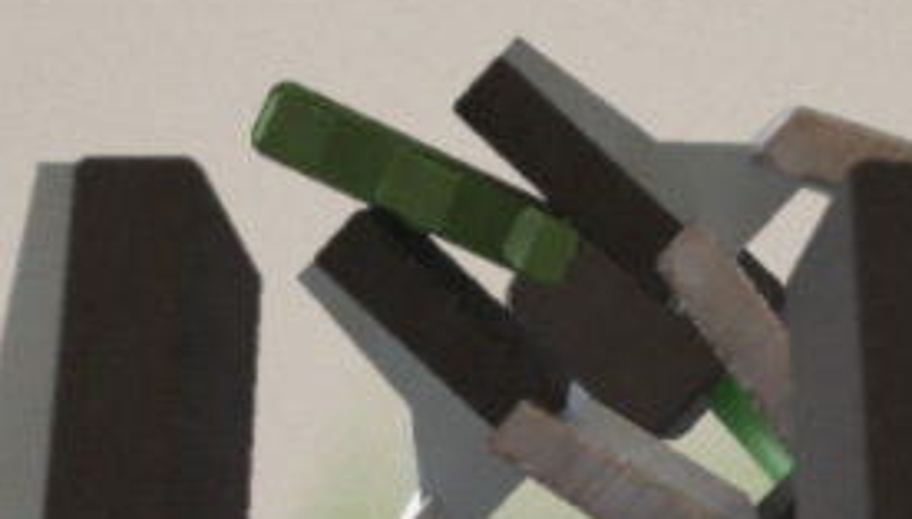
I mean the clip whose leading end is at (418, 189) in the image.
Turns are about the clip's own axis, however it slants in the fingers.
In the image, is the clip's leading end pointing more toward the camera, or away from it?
Toward
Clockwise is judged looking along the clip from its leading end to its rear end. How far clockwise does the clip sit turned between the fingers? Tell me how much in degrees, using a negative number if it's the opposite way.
-18
